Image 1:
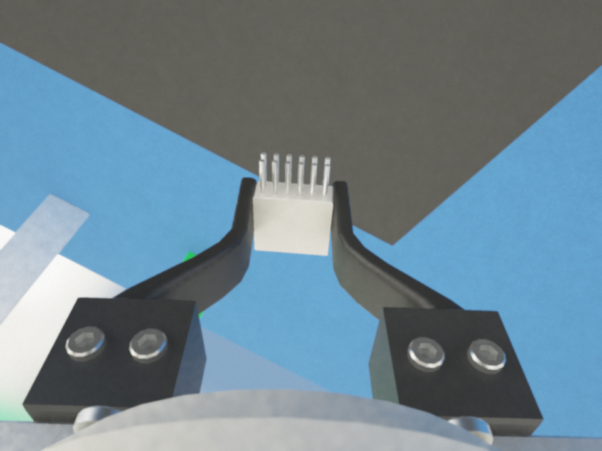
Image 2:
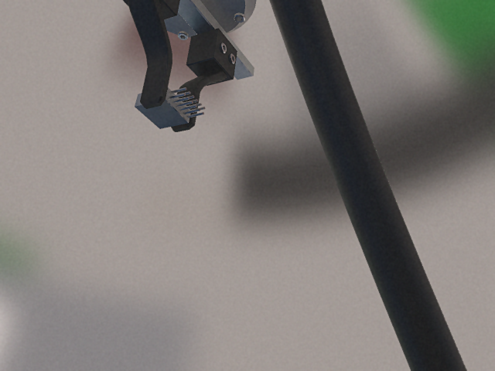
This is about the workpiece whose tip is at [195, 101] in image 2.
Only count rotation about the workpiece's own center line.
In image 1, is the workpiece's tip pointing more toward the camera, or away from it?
toward
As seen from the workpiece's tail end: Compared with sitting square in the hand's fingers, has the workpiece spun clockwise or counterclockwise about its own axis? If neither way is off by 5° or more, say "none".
none
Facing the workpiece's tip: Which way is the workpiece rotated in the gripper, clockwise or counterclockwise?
clockwise
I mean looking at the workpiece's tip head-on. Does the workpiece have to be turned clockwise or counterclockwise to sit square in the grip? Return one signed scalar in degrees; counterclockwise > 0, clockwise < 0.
3
